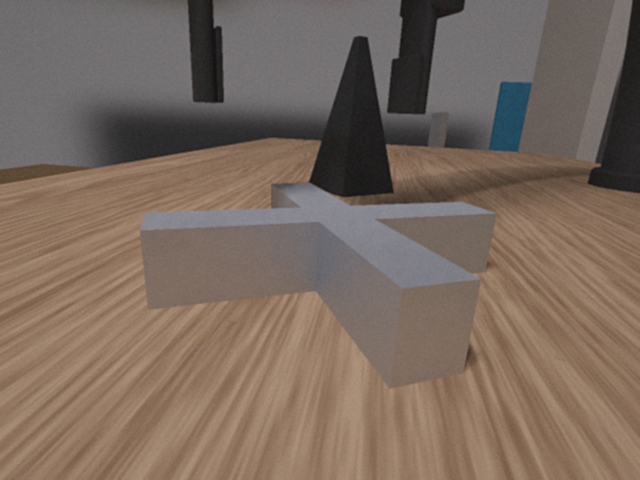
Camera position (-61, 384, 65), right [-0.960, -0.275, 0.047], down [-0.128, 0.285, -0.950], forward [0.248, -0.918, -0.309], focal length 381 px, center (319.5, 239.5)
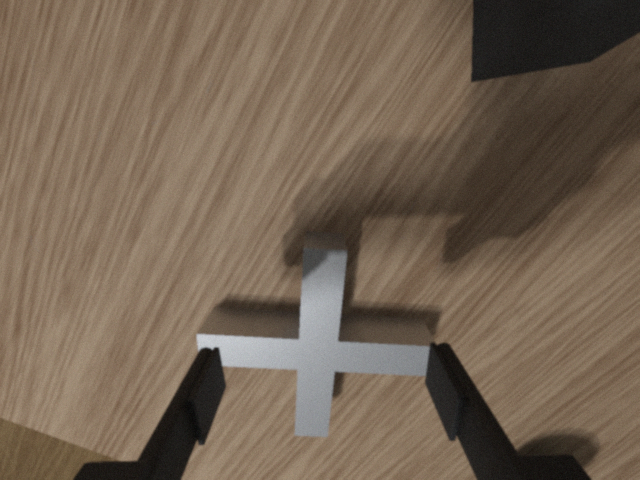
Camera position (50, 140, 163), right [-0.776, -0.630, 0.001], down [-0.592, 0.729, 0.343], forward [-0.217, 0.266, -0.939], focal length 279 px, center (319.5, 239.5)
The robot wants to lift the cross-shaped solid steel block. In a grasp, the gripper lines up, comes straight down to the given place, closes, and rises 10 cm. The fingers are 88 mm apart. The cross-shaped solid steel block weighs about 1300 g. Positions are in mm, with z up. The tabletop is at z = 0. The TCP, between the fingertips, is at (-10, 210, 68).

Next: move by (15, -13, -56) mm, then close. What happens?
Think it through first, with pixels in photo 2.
Open fingertips: (244, 269) and (391, 266)
Their height above the table: 12 mm
Way in: clear.
The fingers overlap it by 16 mm from their tips.
Width at the pads: 23 mm
Once gripped, the pads press on it head-on.
Weight: about 1300 g
Center of mass: (317, 340), 52 mm horizontally from the middle of where it's gripped
That's more twist than the pads can resist.
Answer: It swings in the fingers, since they grip too far from its center of mass.

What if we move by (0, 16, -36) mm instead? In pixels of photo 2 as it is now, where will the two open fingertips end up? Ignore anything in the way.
(228, 335) and (383, 332)

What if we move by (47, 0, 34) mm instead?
(43, 377) and (355, 371)

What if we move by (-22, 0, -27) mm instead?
(273, 347) and (436, 344)

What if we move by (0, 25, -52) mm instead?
(228, 327) and (367, 324)

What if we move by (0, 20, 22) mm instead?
(175, 444) and (409, 440)

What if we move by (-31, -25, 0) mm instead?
(315, 367) and (519, 363)

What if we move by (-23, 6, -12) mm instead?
(264, 377) and (441, 374)
